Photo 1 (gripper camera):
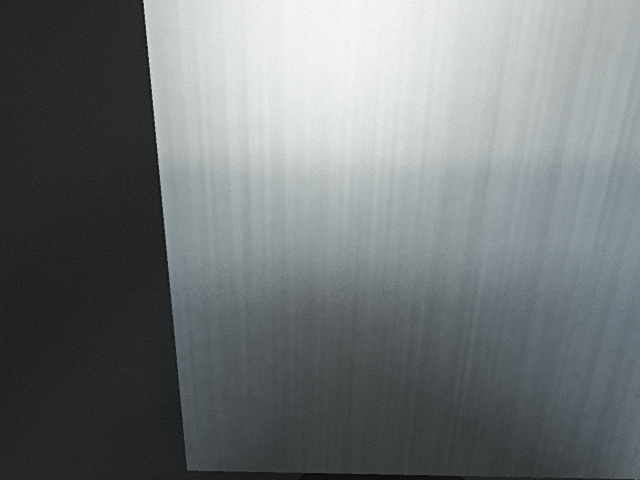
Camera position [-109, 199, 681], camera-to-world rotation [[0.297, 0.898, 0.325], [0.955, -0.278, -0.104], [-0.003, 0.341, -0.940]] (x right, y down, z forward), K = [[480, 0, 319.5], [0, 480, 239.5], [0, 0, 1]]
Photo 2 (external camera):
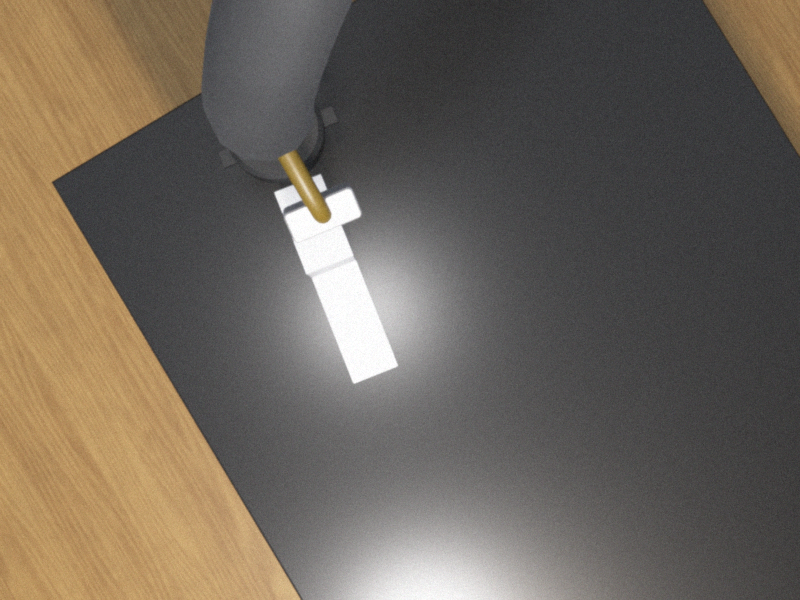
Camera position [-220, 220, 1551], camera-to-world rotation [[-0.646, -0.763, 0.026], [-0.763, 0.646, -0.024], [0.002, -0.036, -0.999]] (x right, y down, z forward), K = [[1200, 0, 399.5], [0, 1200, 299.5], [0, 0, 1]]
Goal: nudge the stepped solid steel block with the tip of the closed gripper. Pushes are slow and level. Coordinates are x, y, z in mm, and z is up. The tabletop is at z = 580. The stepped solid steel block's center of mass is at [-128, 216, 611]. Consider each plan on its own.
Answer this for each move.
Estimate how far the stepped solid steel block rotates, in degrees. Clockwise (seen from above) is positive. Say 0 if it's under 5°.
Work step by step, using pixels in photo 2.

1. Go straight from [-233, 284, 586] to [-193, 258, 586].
Center of mass: [325, 250]
Path: [347, 407] to [339, 347]
The line of the push goes through the center of mass.
That leaves almost no lever to turn it.
Answer: 0

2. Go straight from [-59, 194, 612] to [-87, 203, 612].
Center of mass: [325, 250]
Path: [290, 166] to [304, 199]
The line of the push goes through the center of mass.
That leaves almost no lever to turn it.
Answer: 0
